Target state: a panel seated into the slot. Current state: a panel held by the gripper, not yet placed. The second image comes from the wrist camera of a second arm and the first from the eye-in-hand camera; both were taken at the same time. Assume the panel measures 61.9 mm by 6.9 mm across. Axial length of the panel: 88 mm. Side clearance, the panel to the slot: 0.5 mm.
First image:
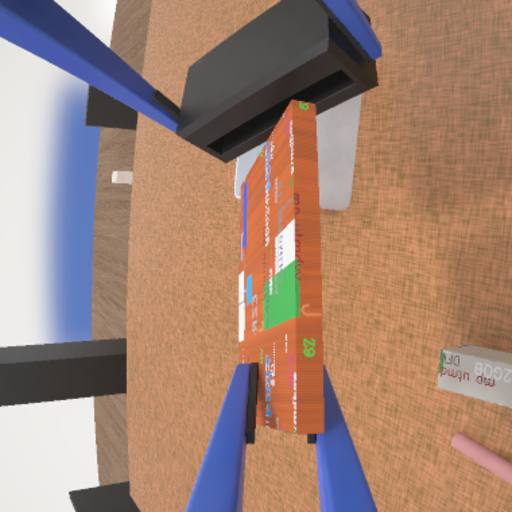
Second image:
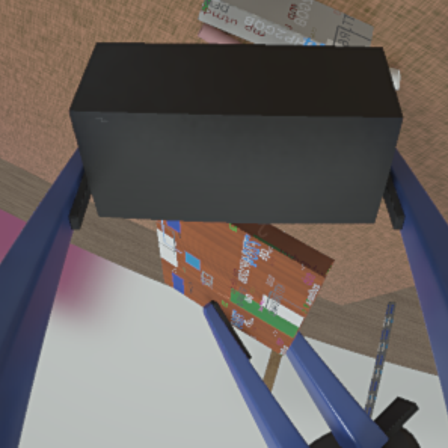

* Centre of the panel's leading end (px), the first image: (272, 150)
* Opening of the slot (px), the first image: (274, 116)
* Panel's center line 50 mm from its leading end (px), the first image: (272, 298)
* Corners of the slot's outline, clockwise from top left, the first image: (206, 146), (340, 69), (355, 83), (221, 155)
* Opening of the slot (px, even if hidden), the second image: (239, 184)
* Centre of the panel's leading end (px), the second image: (239, 217)
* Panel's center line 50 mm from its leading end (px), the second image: (230, 281)
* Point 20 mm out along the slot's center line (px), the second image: (239, 227)
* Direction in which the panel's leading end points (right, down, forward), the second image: [0.06, -0.68, -0.73]
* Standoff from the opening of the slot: 15 mm
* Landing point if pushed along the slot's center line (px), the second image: (239, 184)
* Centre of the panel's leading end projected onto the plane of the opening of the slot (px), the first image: (273, 116)
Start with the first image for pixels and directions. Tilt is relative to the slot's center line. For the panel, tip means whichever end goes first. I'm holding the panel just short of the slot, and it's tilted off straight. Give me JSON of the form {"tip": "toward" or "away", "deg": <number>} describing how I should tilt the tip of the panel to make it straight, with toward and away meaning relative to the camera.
{"tip": "away", "deg": 8.7}
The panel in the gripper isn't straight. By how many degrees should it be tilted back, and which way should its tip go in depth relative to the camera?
8.7°, tip away from the camera
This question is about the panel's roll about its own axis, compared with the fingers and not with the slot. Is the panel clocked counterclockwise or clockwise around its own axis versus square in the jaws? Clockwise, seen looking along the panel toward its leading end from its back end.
Clockwise
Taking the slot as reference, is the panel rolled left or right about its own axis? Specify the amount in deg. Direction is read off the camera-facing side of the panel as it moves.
Left, 30.4°
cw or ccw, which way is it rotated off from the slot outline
ccw
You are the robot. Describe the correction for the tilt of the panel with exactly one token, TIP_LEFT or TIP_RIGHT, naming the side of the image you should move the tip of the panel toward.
TIP_RIGHT
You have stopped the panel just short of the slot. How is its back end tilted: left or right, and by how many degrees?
Right, 2.9°
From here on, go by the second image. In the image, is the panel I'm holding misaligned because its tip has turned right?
Yes
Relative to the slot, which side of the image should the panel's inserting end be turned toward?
Left
